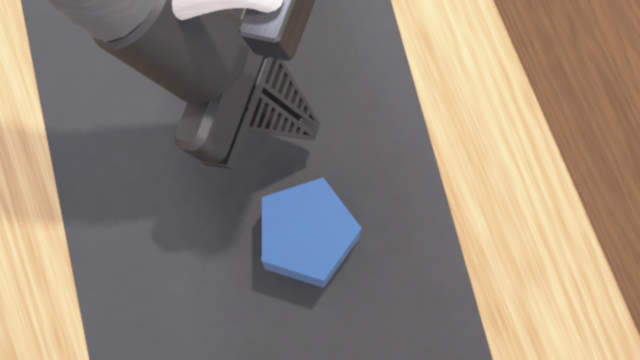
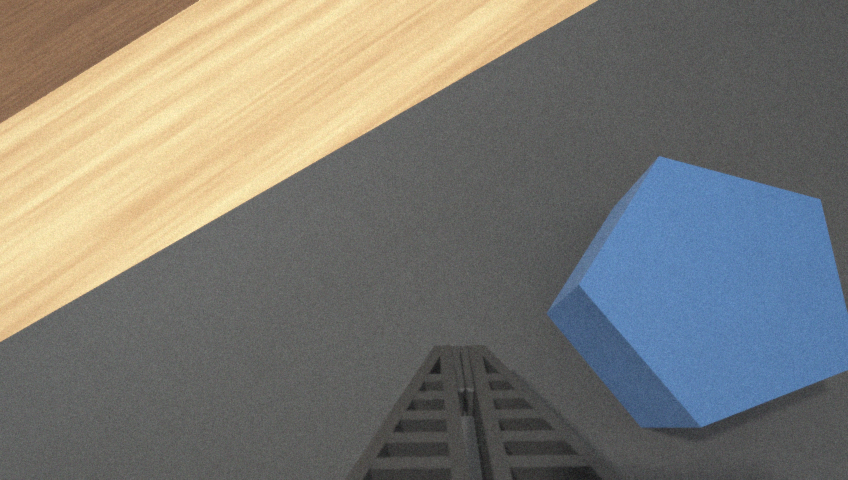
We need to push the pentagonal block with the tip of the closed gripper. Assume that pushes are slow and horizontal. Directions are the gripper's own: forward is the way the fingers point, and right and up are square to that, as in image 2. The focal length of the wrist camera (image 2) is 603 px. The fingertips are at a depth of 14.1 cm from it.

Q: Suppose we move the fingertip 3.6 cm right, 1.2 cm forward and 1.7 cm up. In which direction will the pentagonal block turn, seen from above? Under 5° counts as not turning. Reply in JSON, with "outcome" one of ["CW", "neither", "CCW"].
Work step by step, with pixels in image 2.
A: The push goes from (459, 357) to (605, 271).
In image 2, it goes mostly right.
The center of mass is at (689, 297). Projected to the push's height, it's at (710, 287).
The push's line passes above the center of mass.
Pushing right, above the center of mass, turns it clockwise.
Answer: {"outcome": "CW"}

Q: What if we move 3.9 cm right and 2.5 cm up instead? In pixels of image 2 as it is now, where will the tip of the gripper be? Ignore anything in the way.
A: (638, 256)
